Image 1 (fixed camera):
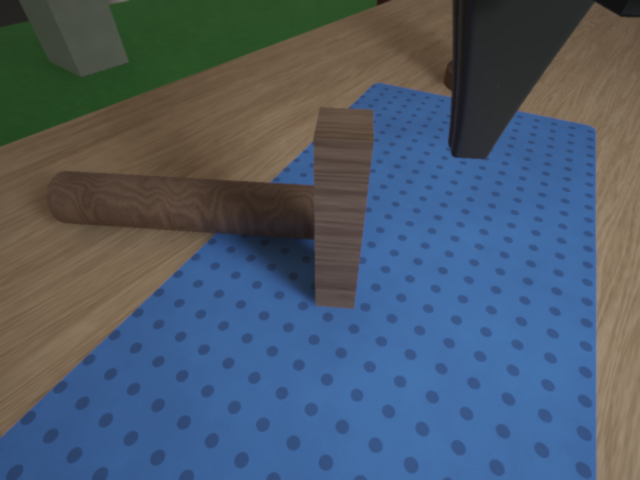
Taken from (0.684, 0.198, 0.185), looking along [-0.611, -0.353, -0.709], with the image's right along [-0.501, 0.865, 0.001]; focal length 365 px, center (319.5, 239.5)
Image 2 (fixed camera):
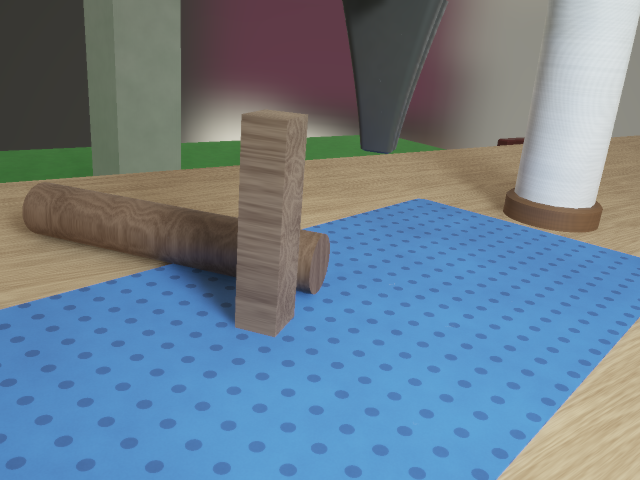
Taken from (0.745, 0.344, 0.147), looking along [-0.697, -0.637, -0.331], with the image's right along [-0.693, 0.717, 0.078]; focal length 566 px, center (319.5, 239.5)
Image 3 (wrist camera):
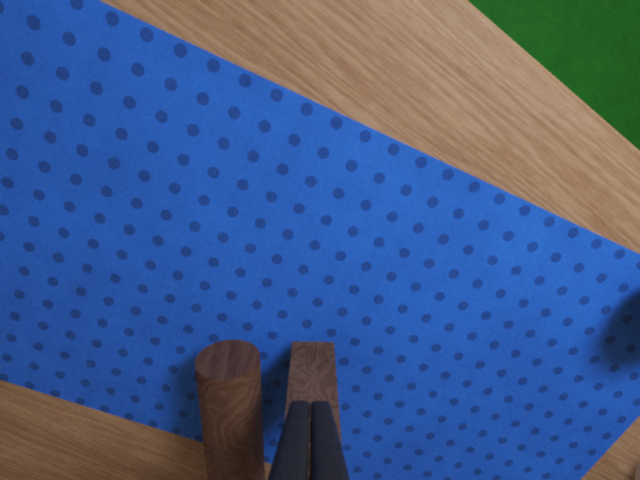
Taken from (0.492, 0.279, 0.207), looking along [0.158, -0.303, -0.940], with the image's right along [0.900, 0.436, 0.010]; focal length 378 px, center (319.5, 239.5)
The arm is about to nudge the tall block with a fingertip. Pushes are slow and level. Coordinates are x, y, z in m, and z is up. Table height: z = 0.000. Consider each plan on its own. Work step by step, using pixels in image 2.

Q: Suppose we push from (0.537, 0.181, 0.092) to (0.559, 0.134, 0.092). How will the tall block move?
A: Center of mass: (270, 224)
Path: (367, 170) to (267, 155)
The push is 0.092 m up, and the edge of the base is 0.012 m past the center of mass.
Tipping takes table friction over about 0.1, and most tables have more.
Answer: It starts to tip over.

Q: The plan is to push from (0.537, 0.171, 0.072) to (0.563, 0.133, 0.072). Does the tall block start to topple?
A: Center of mass: (270, 224)
Path: (348, 205) to (258, 194)
The push is 0.072 m up, and the edge of the base is 0.012 m past the center of mass.
Tipping takes table friction over about 0.2, and most tables have more.
Answer: Yes.
